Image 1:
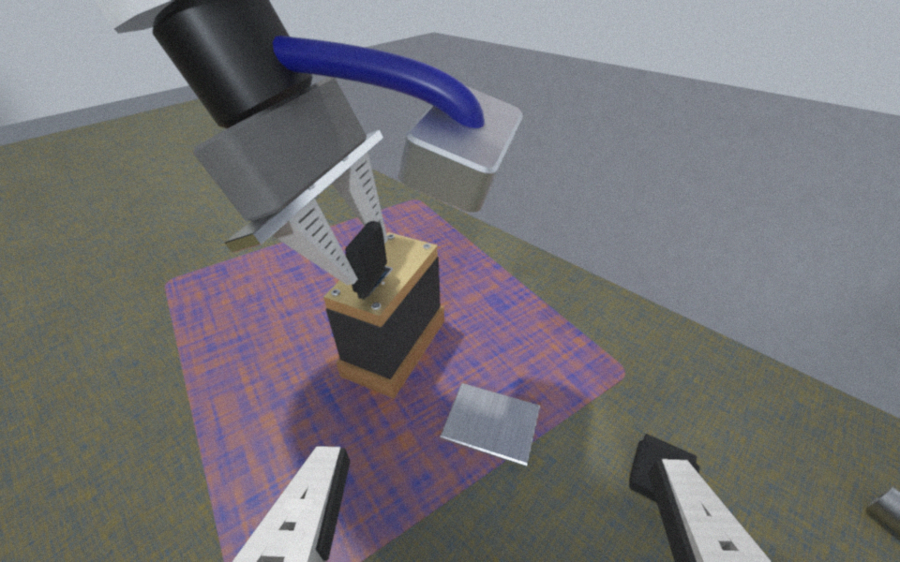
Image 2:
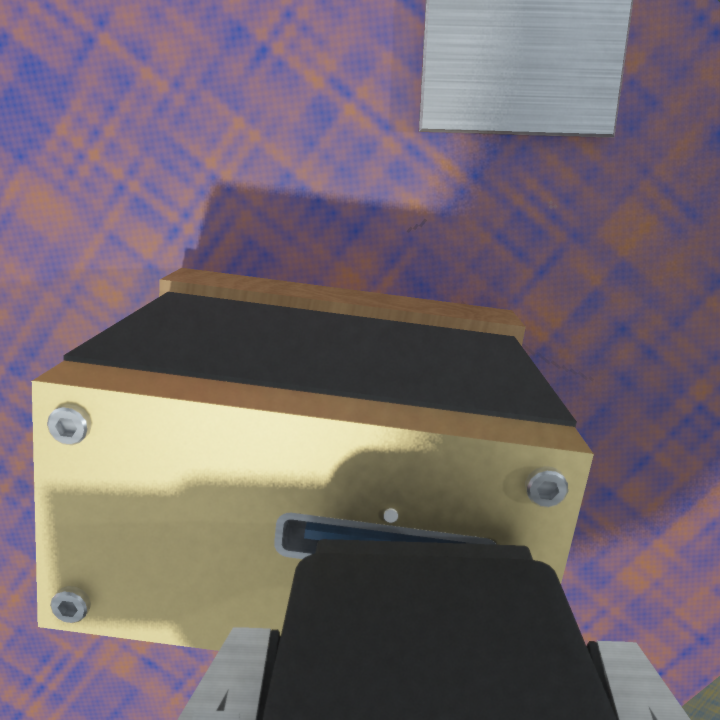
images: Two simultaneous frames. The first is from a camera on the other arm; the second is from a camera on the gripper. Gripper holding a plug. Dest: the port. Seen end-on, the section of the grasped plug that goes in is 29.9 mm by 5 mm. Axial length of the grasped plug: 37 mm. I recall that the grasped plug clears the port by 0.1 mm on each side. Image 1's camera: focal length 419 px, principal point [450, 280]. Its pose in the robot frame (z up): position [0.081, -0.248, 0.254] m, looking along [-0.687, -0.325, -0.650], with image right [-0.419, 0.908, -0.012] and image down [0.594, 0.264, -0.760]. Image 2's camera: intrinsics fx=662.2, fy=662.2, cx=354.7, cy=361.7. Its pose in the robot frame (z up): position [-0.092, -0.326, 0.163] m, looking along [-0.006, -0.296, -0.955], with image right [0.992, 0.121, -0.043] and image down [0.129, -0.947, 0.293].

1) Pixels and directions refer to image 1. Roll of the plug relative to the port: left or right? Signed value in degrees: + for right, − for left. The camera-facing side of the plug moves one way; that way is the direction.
6.4

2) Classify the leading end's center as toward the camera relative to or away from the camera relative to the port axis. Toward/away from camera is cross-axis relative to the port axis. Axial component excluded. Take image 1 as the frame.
toward
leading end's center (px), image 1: [372, 283]
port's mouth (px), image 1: [376, 281]
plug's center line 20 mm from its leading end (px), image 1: [367, 258]
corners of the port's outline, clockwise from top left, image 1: [384, 266], [391, 268], [366, 296], [359, 294]
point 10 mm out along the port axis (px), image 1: [374, 269]
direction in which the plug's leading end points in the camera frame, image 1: [0.01, 0.76, 0.65]
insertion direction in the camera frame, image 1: [0.01, 0.76, 0.65]
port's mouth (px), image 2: [385, 547]
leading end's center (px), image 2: [422, 556]
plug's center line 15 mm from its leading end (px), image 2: [428, 628]
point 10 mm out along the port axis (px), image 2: [385, 590]
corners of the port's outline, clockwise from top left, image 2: [284, 518], [492, 545], [485, 576], [281, 549]
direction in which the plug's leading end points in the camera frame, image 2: [0.04, -0.29, 0.96]
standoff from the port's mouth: 2 mm
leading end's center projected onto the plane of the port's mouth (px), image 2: [421, 548]
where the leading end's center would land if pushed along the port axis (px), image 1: [372, 286]
